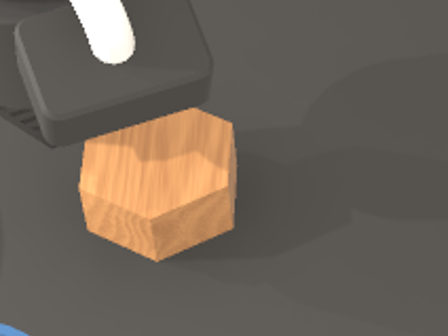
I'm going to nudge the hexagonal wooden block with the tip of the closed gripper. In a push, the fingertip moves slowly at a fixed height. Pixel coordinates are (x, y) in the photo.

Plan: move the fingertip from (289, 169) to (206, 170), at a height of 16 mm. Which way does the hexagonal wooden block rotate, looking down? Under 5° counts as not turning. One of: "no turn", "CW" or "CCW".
no turn
